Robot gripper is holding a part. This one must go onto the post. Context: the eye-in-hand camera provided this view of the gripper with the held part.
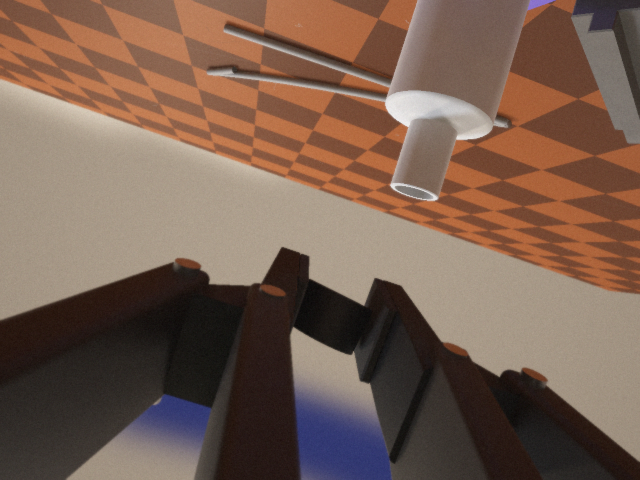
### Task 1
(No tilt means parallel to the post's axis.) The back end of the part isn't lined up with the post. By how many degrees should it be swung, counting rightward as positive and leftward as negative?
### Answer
+8.6°

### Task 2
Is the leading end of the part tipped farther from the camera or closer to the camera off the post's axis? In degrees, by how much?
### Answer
farther, 1.4°

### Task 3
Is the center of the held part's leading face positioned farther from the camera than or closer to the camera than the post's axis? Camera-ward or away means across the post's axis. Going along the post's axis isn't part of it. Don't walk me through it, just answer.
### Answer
closer

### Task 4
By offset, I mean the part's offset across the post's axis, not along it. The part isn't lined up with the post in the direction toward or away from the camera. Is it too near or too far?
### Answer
Too near
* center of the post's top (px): [413, 192]
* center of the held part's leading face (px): [340, 294]
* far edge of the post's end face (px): [411, 197]
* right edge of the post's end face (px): [437, 199]
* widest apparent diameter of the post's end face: 50 px
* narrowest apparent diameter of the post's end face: 11 px
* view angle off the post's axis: 77.6°
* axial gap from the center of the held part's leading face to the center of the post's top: 32.1 mm
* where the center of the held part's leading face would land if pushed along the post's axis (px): [378, 176]
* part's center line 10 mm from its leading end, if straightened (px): [328, 331]
